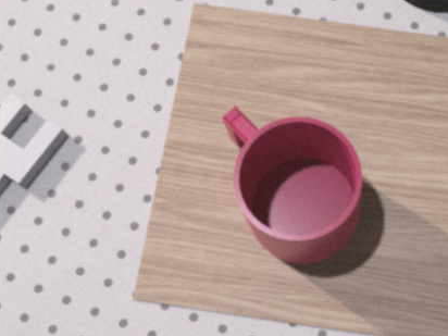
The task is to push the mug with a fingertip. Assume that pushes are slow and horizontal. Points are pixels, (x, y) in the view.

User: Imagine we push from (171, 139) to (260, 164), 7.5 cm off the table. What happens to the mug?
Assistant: It slides along with almost no turn.
